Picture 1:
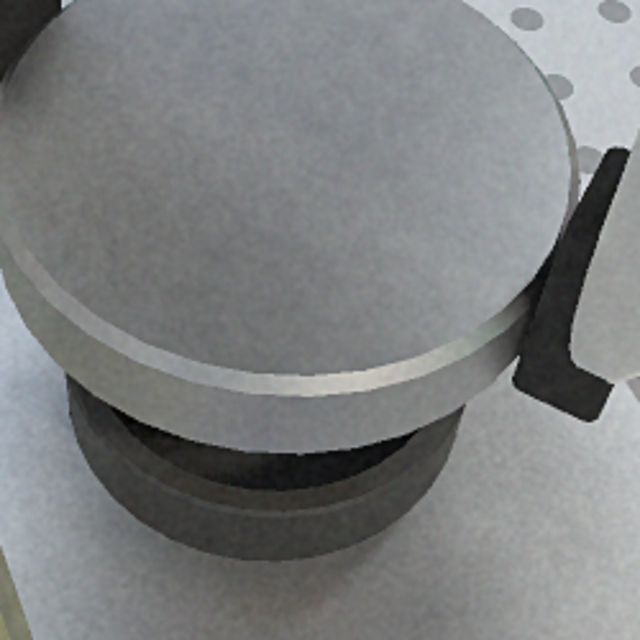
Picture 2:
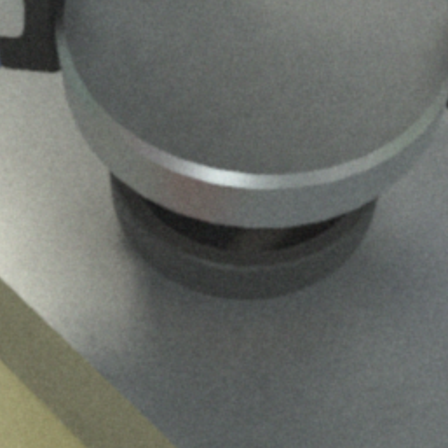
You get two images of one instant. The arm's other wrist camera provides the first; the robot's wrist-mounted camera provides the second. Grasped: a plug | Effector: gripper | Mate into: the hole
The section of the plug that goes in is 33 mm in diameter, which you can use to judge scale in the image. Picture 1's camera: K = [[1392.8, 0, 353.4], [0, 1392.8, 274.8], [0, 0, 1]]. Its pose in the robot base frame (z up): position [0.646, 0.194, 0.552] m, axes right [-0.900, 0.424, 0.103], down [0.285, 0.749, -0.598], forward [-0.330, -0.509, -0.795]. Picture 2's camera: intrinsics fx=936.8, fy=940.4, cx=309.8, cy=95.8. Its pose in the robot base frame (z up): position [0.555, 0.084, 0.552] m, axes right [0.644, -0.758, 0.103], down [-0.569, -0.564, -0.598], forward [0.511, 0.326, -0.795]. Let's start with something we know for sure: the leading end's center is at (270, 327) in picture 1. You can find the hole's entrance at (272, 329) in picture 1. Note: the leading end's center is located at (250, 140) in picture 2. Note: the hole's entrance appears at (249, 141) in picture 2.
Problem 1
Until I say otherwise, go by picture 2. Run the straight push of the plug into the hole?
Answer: Yes. It's lined up and straight, so push it straight in.
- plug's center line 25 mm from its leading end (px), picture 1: (287, 146)
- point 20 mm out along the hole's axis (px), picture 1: (286, 189)
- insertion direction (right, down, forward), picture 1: [-0.10, 0.60, 0.79]
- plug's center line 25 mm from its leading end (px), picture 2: (262, 18)
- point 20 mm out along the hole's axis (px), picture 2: (257, 47)
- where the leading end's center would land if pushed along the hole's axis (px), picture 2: (250, 141)
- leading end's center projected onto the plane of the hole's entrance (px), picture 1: (270, 329)
